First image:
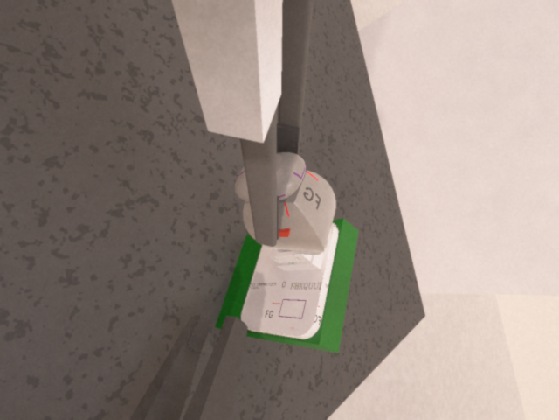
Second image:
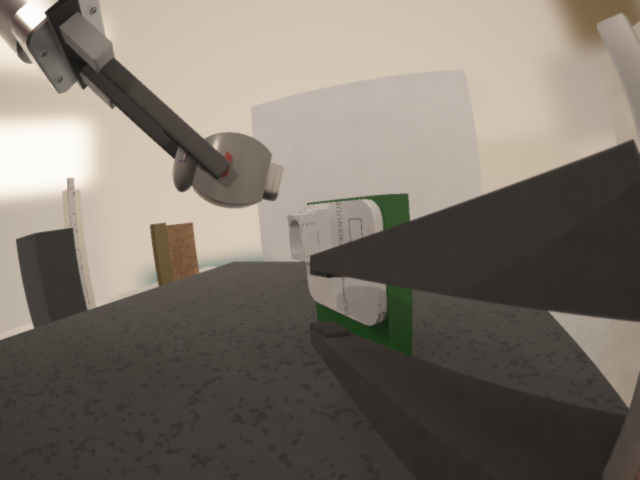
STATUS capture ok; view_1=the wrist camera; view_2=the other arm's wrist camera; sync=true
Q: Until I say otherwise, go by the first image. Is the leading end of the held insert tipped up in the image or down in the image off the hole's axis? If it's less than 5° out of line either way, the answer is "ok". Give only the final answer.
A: Down
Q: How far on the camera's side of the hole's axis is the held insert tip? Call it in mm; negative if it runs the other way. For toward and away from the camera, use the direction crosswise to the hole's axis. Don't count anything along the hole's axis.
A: 35.5
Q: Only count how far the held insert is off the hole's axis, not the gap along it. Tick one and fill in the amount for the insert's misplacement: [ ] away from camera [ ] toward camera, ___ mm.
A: Toward camera, 35.5 mm
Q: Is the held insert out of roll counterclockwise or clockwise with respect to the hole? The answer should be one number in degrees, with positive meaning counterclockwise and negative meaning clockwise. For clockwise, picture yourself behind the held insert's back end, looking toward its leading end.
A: 1
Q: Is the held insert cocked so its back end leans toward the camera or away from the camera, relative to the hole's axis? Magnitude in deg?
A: Toward, 12°
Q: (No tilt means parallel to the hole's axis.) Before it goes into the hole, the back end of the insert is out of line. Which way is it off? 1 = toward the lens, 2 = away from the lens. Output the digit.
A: 1
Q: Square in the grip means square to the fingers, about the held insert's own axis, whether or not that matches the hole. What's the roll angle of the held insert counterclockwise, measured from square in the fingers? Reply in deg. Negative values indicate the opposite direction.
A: 0
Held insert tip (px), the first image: (309, 244)
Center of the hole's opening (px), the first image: (288, 241)
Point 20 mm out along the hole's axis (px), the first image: (267, 227)
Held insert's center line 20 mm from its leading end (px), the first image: (296, 222)
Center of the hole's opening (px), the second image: (295, 237)
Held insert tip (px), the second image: (278, 183)
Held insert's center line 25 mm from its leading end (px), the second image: (236, 173)
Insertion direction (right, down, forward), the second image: [0.86, -0.13, 0.49]
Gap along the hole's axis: 13.7 mm
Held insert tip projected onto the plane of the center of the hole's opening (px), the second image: (299, 182)
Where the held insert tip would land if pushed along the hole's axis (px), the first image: (324, 254)
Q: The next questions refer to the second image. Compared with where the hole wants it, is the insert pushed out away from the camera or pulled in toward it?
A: Pulled in
